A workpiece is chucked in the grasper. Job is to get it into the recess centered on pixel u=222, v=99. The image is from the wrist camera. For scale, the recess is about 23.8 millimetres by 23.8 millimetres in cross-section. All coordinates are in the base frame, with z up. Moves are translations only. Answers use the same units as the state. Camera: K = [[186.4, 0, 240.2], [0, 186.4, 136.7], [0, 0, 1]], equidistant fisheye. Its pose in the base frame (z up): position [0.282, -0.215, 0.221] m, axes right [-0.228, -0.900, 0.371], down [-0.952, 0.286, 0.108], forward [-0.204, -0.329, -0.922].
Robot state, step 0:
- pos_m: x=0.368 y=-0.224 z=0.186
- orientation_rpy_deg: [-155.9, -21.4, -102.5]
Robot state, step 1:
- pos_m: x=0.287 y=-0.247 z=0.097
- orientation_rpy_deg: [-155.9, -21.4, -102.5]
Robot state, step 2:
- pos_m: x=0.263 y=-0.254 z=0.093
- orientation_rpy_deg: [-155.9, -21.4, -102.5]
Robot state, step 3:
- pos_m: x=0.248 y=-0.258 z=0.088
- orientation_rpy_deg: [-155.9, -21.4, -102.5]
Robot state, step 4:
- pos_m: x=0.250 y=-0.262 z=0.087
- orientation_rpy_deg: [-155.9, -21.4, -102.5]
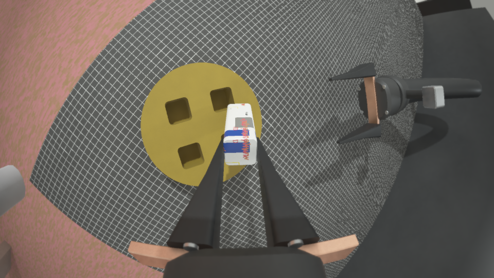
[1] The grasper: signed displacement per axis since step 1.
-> x=-0.037 y=-0.015 z=-0.010
